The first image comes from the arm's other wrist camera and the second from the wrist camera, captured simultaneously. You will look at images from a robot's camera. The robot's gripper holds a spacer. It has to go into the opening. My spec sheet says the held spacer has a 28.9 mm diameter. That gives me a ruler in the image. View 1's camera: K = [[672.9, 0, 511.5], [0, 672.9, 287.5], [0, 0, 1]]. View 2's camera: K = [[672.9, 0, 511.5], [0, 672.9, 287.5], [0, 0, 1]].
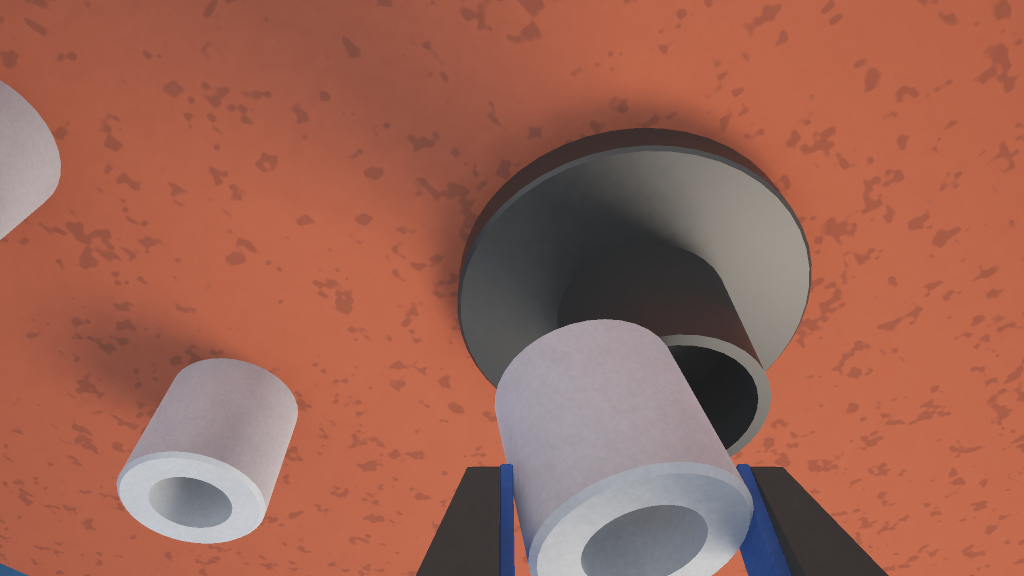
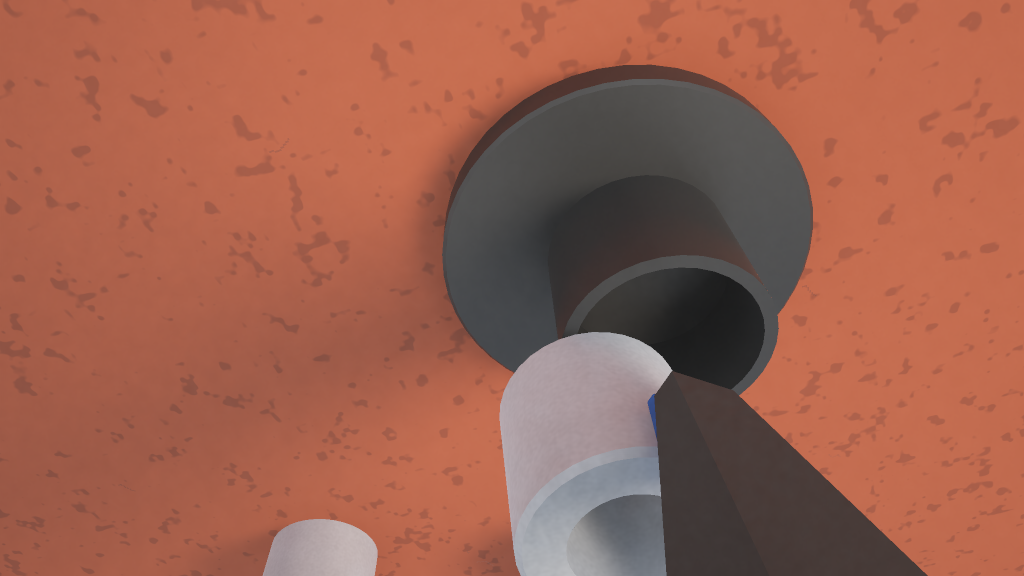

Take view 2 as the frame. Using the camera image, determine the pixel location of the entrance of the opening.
[668, 347]
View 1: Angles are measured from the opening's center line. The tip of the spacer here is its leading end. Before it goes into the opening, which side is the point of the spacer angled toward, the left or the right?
It's angled toward the left.
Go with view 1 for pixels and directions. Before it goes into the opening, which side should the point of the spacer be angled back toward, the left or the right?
It should be angled back toward the right.
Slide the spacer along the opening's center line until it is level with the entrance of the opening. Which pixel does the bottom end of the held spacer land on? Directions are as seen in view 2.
[587, 400]
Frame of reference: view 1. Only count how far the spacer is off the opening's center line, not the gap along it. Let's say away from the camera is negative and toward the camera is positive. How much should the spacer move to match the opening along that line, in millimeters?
-10.3 mm
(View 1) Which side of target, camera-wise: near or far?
Near.
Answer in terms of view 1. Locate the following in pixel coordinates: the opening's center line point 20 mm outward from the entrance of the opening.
[696, 516]
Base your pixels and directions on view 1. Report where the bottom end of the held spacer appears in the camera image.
[586, 393]
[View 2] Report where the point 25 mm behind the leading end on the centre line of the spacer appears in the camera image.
[627, 529]
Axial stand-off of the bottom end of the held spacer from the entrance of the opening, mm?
2.5 mm
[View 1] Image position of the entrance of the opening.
[668, 412]
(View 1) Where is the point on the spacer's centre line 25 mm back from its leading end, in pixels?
[638, 530]
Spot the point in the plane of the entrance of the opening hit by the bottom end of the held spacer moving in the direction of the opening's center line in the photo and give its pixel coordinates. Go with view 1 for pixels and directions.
[584, 382]
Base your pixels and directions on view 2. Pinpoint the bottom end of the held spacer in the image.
[589, 411]
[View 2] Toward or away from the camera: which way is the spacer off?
Away from the camera
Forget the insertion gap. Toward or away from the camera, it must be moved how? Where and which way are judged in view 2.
Toward the camera
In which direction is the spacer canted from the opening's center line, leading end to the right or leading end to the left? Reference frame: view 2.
left
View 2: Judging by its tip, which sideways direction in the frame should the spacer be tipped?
Right
